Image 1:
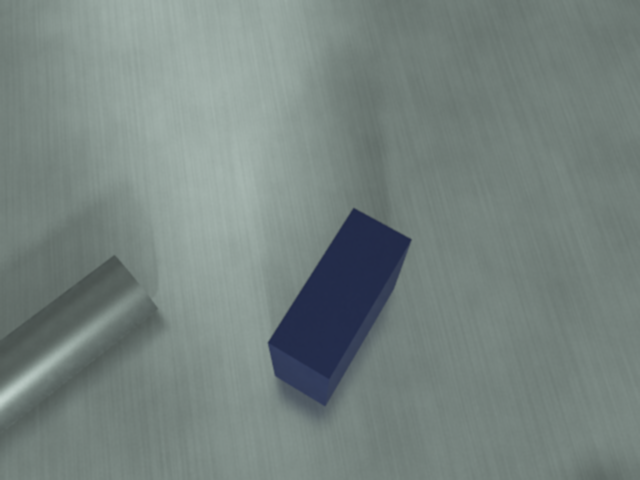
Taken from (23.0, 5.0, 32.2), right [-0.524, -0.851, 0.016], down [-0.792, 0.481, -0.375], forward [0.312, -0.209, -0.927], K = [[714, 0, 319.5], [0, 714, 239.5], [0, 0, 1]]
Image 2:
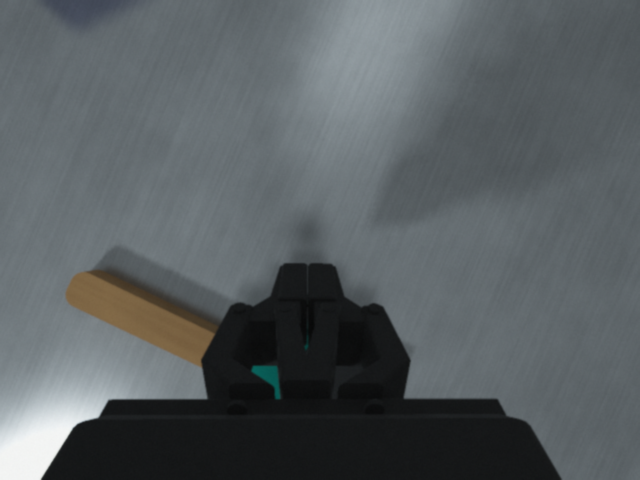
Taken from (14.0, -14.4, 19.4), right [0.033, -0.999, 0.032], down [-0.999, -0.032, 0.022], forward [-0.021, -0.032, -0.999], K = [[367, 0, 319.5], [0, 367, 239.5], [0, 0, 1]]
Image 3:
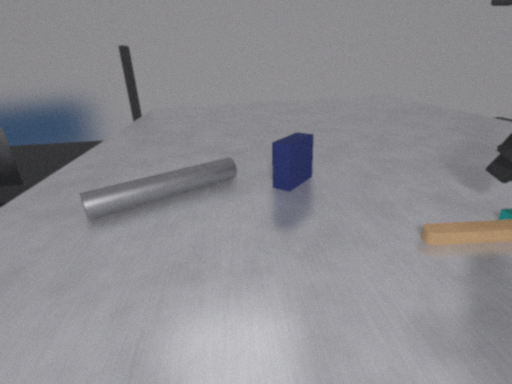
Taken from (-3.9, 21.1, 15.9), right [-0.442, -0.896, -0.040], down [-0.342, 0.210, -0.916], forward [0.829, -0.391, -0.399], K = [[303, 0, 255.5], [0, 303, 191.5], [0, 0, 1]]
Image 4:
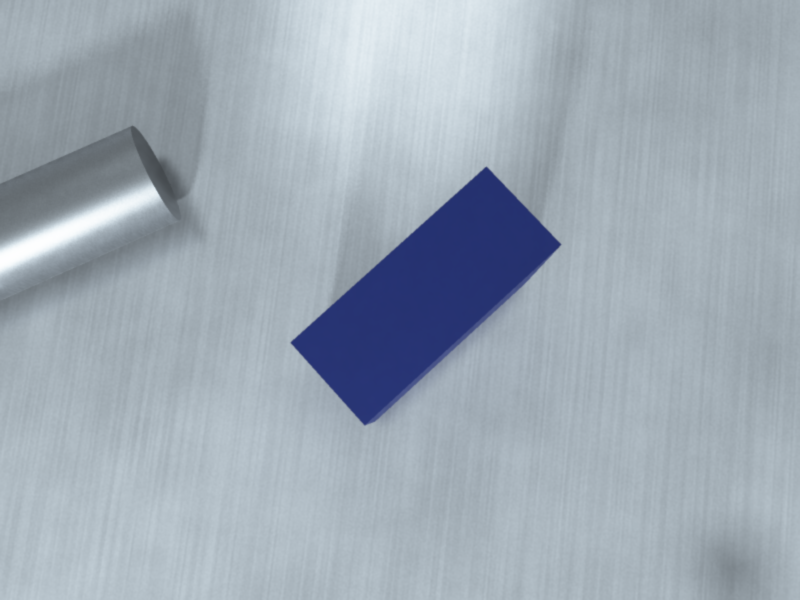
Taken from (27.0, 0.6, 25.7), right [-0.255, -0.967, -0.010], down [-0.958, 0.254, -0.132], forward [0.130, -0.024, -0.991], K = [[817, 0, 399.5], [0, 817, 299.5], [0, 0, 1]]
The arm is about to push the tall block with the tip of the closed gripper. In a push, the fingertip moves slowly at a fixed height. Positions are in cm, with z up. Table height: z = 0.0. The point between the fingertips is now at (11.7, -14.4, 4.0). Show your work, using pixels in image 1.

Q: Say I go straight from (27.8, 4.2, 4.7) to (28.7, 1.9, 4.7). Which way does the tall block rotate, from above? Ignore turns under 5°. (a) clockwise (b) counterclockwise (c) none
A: Center of mass: (338, 312)
Path: (259, 401) to (299, 350)
The line of the push goes through the center of mass.
That leaves almost no lever to turn it.
Answer: c
